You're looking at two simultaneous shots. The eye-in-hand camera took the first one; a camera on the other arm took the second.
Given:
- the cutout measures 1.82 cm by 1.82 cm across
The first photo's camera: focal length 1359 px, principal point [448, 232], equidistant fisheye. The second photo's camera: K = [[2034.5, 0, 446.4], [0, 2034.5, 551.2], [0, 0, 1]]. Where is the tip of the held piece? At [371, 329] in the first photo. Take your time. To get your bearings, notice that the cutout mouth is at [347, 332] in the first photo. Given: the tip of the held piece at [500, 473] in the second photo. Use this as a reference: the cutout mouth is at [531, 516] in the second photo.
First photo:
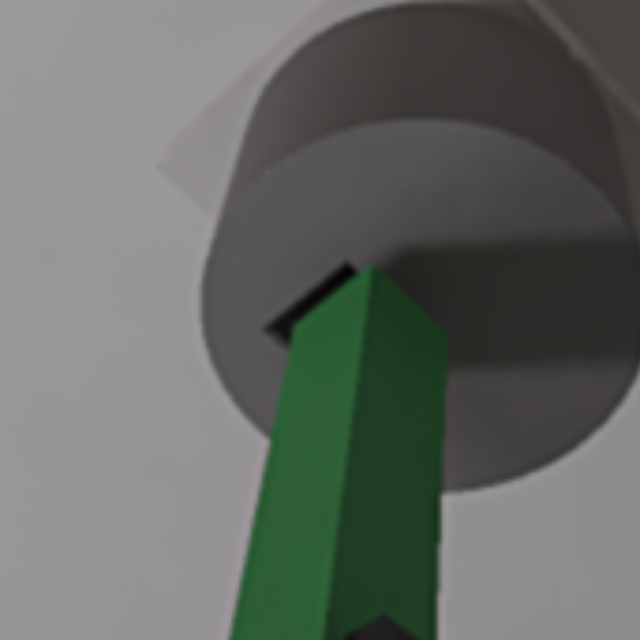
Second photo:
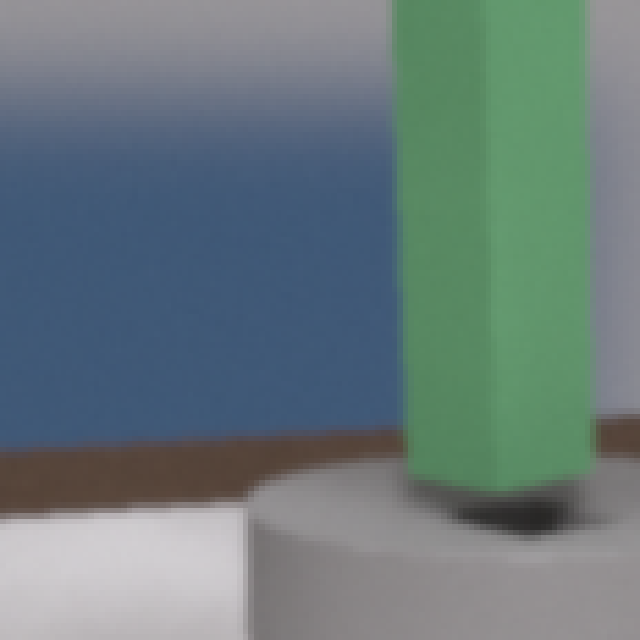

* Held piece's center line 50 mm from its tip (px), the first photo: [344, 540]
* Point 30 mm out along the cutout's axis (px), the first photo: [334, 450]
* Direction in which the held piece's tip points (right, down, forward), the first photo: [0.02, -0.47, 0.88]
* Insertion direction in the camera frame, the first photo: [0.00, -0.50, 0.86]
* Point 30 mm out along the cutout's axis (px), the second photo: [533, 281]
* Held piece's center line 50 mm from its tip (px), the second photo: [490, 78]
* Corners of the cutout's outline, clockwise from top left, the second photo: [431, 515], [533, 497], [631, 517], [528, 536]
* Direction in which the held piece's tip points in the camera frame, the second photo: [0.03, 0.97, 0.23]
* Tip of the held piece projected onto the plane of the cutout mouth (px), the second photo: [500, 510]
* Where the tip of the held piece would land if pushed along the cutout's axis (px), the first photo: [372, 312]

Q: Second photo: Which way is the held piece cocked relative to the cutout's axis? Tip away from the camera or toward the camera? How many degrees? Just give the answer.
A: Away, 1°

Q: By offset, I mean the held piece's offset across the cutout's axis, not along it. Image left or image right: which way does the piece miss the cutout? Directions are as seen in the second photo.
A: Image left

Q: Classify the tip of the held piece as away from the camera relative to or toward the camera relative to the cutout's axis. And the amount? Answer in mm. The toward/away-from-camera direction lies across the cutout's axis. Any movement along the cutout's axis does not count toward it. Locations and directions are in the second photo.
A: Away, 4.1 mm

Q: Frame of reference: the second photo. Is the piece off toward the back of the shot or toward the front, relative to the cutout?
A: Toward the back

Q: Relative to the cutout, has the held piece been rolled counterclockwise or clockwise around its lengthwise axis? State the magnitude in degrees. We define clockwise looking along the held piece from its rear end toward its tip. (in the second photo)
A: 0°

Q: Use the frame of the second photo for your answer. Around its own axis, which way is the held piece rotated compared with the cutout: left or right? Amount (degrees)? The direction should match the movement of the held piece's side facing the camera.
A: 0°

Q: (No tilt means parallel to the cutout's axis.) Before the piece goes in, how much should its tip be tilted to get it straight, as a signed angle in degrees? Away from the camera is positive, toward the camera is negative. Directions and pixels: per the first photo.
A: -2°

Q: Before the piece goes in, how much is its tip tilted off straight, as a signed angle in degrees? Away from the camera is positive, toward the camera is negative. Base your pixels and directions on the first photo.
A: +2°
